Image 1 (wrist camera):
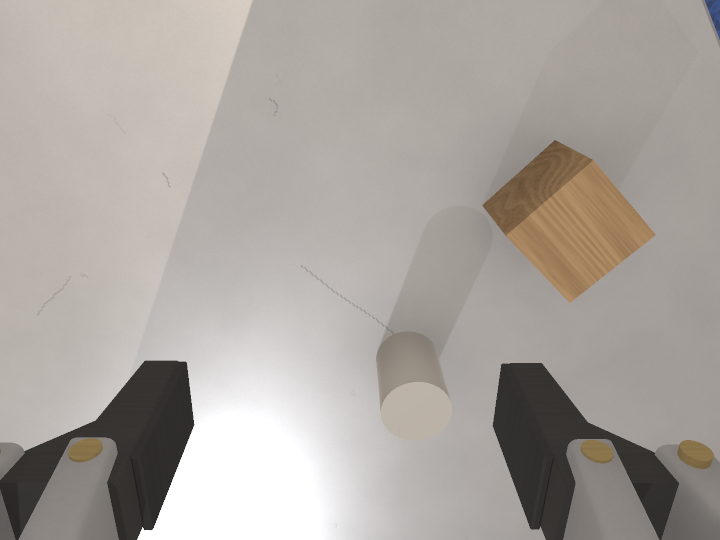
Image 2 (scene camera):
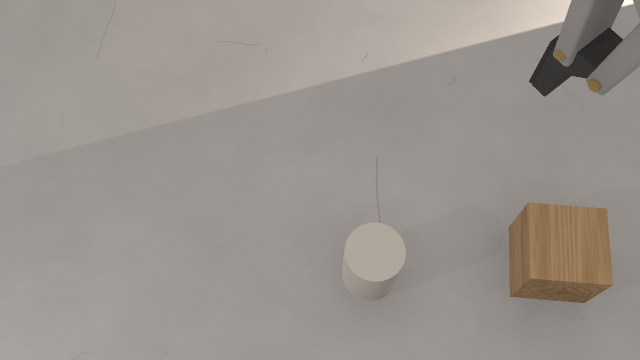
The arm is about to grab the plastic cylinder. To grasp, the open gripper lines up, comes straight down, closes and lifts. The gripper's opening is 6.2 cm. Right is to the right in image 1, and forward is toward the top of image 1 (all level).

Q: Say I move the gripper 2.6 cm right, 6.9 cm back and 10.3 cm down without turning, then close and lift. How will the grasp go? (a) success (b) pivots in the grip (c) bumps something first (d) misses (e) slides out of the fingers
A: a

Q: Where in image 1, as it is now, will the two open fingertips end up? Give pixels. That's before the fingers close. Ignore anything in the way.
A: (337, 383) and (483, 383)

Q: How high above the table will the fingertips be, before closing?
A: 2.8 cm

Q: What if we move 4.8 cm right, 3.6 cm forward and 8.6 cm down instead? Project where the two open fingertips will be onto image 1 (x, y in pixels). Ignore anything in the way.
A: (398, 138) and (590, 142)

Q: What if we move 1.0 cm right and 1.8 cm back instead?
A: (247, 463) and (533, 463)

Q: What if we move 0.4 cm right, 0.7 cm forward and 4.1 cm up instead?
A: (136, 536) and (610, 535)

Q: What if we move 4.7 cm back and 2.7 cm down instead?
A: (236, 476) and (456, 476)

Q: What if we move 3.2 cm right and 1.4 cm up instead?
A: (347, 438) and (687, 439)
